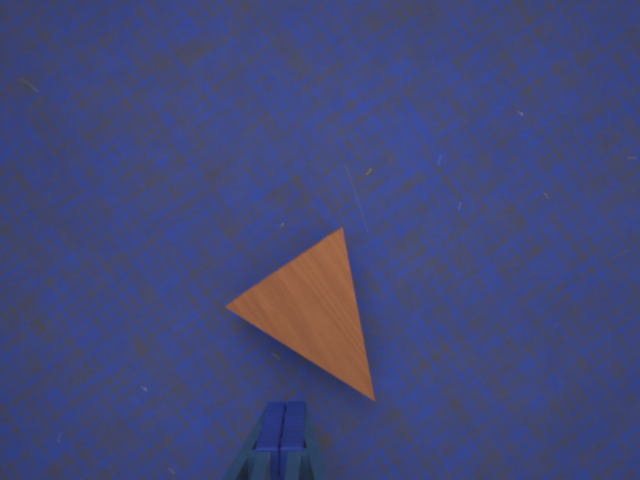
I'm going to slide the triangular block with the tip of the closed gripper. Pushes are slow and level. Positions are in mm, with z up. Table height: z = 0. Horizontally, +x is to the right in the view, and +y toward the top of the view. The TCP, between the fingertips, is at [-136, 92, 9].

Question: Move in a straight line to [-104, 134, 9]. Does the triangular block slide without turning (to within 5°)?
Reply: No.
